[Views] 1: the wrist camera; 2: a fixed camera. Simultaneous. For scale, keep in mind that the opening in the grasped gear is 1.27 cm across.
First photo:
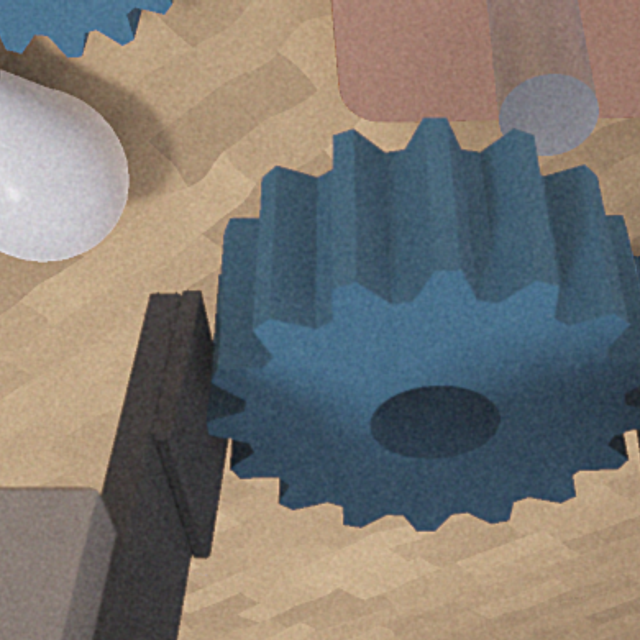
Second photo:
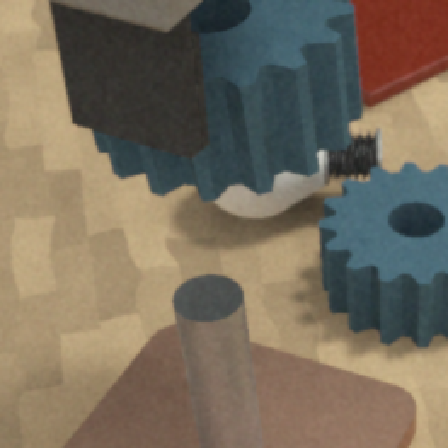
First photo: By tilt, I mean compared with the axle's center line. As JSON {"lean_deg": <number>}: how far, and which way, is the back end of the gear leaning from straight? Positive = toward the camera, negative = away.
{"lean_deg": -2.6}

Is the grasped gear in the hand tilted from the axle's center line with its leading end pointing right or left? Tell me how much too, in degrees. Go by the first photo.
1.5° left
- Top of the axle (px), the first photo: [548, 116]
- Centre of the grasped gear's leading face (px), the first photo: [425, 279]
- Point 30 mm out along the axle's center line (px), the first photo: [575, 296]
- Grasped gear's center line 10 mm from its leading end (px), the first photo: [430, 352]
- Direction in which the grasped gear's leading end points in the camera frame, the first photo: [-0.06, -0.81, 0.58]
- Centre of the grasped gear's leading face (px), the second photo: [229, 117]
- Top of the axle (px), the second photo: [208, 297]
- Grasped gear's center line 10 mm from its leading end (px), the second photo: [219, 63]
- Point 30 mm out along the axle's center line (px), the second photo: [184, 150]
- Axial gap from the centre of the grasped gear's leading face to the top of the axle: 26 mm
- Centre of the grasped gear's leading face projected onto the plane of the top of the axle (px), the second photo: [244, 242]
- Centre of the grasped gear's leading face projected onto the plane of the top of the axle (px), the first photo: [421, 125]

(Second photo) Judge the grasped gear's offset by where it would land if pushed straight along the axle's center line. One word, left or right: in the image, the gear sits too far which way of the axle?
right

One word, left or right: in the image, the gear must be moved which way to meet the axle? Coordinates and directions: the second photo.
left
